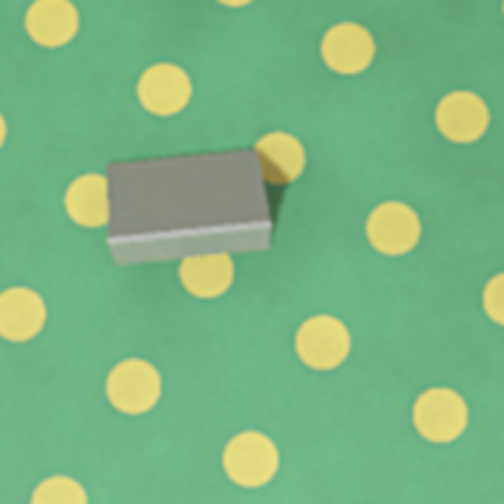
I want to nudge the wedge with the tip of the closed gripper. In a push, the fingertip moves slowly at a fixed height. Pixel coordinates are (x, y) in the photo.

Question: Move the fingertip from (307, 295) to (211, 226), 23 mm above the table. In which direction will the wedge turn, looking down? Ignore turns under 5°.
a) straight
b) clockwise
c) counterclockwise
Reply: c
